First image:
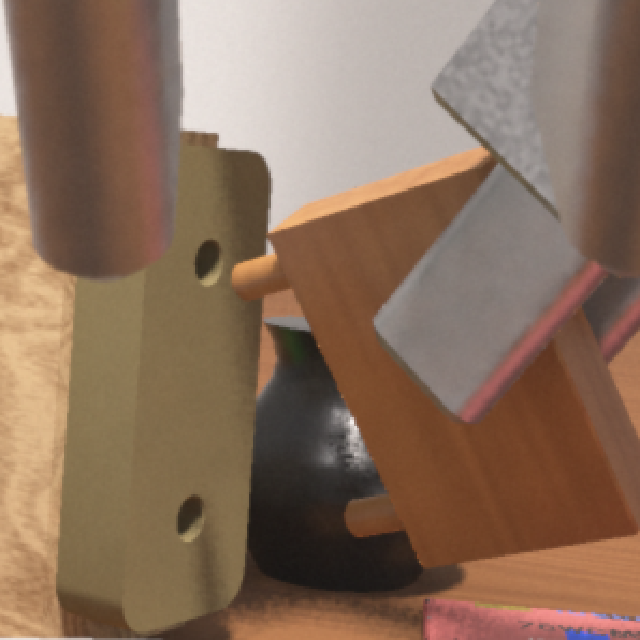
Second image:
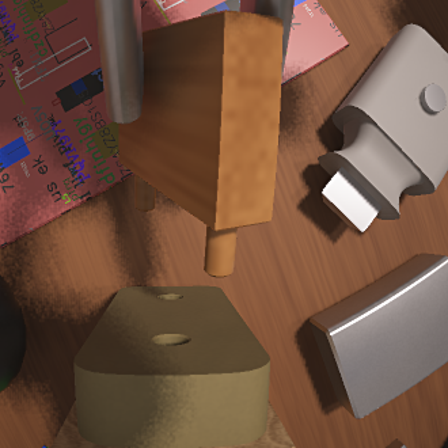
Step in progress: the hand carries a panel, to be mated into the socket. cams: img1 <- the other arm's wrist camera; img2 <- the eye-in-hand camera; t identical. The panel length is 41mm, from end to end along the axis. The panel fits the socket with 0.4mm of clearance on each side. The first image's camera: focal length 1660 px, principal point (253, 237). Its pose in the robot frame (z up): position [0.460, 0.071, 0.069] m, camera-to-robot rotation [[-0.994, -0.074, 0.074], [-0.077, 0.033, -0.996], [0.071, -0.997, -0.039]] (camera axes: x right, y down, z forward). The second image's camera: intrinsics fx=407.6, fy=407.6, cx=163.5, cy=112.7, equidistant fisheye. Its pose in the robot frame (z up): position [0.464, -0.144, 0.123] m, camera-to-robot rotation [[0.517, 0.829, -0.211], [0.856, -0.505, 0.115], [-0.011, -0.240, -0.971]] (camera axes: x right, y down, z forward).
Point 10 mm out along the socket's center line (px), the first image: (259, 400)
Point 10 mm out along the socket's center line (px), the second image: (170, 267)
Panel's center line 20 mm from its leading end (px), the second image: (178, 138)
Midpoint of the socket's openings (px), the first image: (200, 390)
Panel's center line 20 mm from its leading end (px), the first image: (424, 372)
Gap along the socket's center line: 16.7 mm
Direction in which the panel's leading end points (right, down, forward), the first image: [-0.77, 0.25, 0.59]
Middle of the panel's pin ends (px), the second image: (175, 235)
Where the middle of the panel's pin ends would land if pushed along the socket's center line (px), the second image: (175, 314)
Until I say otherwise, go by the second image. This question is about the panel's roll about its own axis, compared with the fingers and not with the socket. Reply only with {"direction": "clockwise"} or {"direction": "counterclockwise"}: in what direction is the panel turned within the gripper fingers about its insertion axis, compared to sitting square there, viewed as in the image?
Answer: {"direction": "counterclockwise"}
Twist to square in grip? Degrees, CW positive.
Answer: +23.0°
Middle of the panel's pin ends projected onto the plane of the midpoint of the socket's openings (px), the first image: (196, 386)
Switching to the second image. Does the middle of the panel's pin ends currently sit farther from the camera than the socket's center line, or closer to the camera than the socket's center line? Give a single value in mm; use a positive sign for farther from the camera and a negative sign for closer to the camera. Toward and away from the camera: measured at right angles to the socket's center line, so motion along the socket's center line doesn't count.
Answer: -0.7
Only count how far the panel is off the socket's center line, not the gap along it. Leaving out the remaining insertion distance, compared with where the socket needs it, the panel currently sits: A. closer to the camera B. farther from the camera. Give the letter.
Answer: A
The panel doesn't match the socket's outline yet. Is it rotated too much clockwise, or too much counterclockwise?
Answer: It's rotated too much counterclockwise.
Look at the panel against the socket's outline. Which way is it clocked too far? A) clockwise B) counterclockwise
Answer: B
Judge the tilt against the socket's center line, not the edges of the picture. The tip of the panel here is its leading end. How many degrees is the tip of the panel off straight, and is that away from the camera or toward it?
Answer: 19.0°, away from the camera
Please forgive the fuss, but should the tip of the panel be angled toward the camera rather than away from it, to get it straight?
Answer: Yes
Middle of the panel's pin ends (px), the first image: (297, 403)
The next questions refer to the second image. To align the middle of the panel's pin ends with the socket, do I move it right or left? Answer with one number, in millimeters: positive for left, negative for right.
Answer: 1.0
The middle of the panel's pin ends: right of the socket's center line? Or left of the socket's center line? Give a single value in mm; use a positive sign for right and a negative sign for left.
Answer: 1.0
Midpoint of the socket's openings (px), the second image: (170, 313)
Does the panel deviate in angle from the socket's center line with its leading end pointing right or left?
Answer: Left
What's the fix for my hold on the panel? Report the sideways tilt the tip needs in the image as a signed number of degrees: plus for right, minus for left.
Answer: 2.5°
